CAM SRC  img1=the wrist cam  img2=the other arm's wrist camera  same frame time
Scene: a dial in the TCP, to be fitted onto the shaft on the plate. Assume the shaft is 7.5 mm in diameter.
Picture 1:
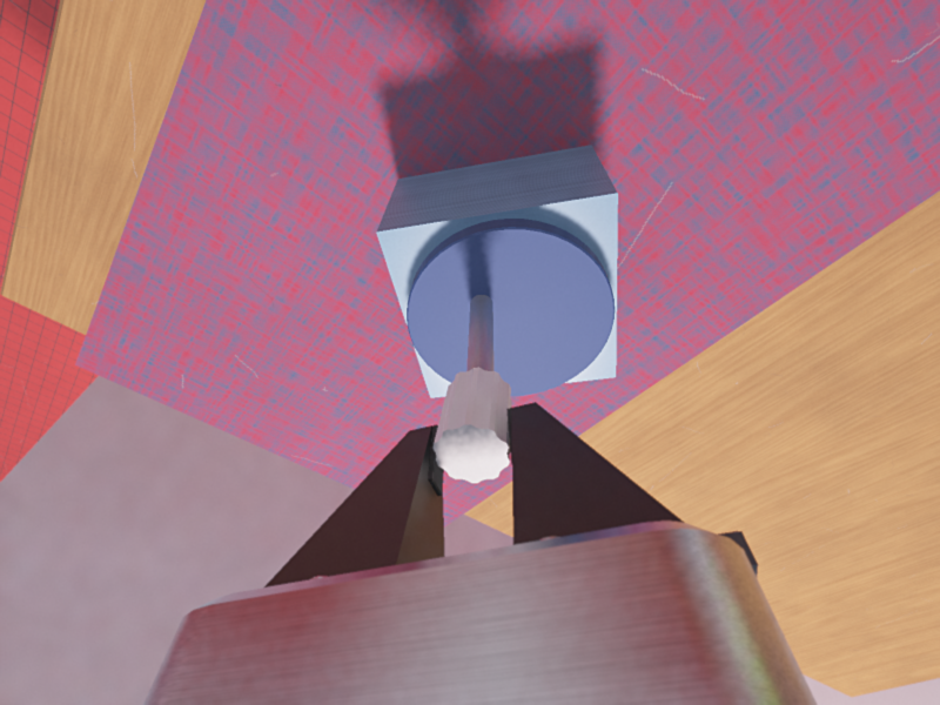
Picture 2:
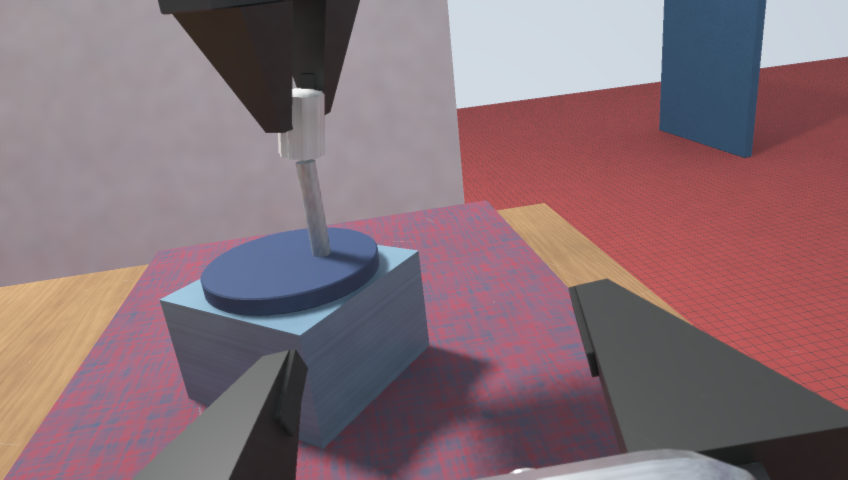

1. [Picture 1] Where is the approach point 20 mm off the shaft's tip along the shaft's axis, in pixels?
[479, 442]
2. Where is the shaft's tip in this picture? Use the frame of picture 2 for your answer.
[305, 161]
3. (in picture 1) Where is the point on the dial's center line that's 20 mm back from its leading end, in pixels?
[472, 447]
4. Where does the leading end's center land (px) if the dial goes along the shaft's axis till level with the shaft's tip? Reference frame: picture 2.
[303, 161]
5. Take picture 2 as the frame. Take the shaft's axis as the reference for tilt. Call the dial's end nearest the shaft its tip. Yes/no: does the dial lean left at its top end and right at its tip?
no
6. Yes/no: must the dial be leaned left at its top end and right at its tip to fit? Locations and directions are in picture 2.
yes
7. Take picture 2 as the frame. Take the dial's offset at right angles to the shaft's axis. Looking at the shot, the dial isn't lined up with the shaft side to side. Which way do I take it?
Right
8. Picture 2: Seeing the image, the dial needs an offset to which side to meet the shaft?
The right
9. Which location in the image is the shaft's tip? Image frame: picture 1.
[480, 383]
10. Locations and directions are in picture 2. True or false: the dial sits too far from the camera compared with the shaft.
True
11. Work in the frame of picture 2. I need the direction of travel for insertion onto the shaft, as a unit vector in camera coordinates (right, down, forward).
[0.10, 0.93, 0.36]
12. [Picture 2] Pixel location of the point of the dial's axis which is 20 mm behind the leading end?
[300, 99]
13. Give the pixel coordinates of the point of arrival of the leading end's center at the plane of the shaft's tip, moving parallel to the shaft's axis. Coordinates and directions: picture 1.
[479, 387]
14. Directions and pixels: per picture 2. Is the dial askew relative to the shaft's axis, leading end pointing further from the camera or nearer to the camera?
further
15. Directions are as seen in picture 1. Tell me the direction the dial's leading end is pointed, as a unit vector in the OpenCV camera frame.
[0.10, -0.51, 0.85]
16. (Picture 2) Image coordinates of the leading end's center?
[302, 153]
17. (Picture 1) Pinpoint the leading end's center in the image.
[479, 395]
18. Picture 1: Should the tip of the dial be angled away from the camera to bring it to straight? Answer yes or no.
no
